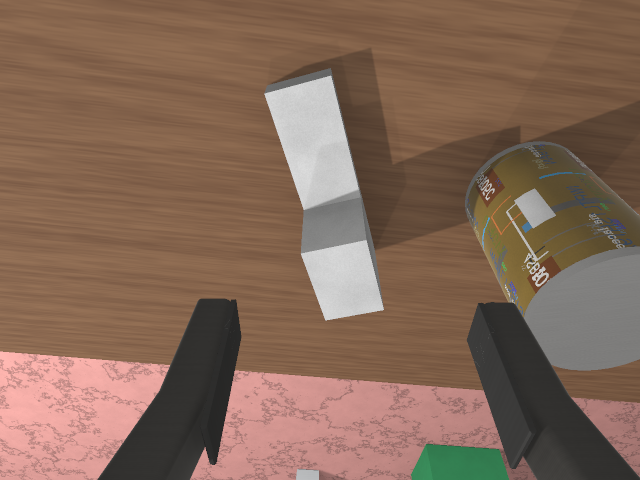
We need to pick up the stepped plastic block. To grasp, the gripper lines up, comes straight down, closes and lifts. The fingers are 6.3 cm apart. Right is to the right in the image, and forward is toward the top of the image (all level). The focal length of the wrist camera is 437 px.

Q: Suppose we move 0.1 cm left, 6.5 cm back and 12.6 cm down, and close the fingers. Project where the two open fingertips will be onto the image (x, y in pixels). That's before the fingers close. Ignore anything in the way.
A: (283, 238) and (389, 239)

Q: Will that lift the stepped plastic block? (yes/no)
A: yes
